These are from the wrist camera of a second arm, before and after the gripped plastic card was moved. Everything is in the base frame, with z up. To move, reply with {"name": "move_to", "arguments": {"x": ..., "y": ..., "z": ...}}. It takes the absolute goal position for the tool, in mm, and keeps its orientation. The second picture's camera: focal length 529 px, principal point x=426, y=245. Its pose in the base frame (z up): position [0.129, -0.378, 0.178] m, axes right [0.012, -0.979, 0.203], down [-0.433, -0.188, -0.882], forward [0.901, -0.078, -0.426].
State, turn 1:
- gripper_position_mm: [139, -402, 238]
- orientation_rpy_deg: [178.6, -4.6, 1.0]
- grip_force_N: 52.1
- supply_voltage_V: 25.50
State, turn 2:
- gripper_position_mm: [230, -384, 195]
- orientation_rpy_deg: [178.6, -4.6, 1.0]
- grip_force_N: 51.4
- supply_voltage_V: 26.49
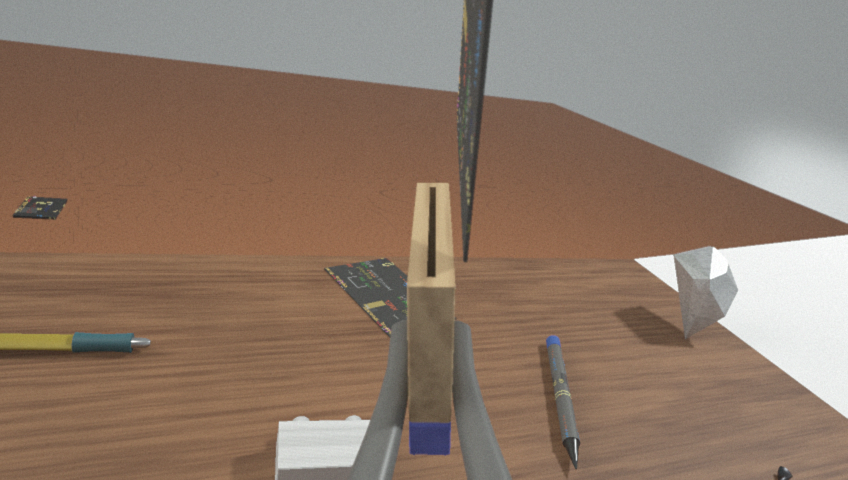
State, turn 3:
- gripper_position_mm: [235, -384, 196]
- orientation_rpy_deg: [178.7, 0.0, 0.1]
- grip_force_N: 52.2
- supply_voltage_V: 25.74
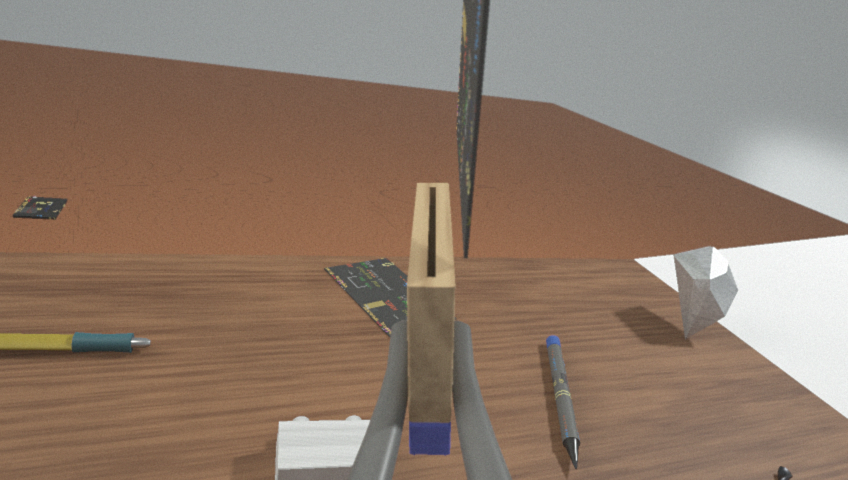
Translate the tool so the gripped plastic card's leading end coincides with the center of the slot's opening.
{"name": "move_to", "arguments": {"x": 231, "y": -379, "z": 186}}
